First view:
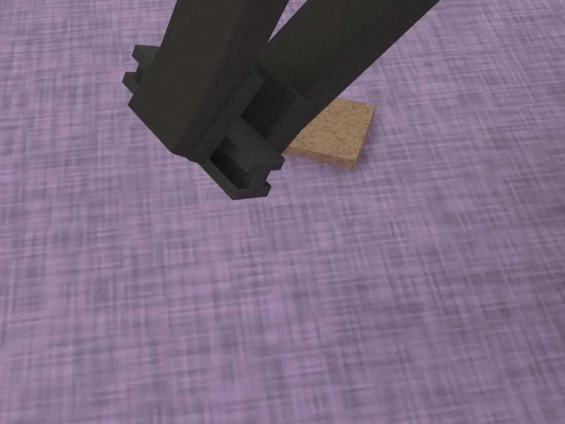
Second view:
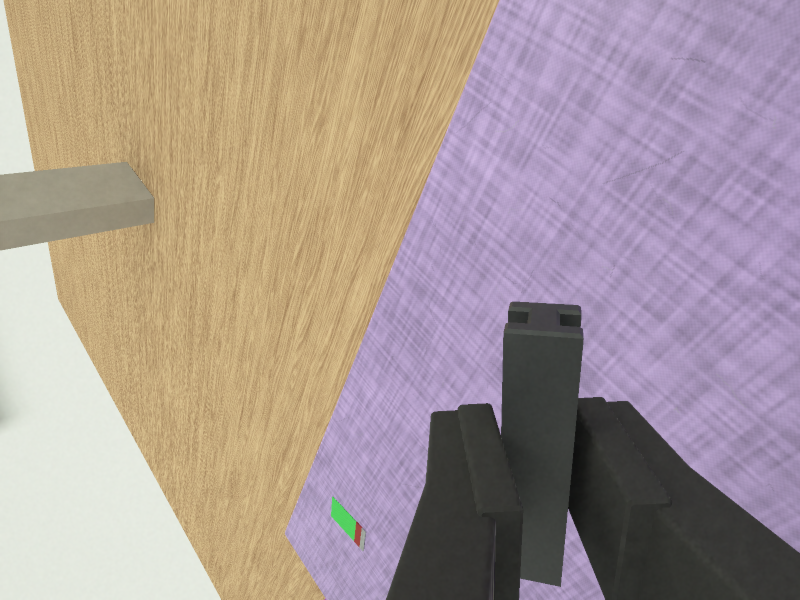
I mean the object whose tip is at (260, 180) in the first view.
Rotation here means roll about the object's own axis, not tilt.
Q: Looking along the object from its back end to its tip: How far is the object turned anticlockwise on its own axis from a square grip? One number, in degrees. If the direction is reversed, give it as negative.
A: -17

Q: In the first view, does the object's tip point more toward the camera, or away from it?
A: toward

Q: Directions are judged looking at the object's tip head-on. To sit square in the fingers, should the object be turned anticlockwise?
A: no
